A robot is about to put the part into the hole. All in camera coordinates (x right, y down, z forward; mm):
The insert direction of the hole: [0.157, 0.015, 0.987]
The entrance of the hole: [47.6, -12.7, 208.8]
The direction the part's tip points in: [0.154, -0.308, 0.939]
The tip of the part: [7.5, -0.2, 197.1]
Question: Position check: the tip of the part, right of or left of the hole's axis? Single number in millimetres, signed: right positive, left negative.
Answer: -38
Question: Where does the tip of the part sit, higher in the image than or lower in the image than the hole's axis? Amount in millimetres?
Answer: lower, 13 mm
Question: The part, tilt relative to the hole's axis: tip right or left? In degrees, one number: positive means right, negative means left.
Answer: 0
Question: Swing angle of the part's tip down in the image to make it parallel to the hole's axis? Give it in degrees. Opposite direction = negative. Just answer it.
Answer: 19
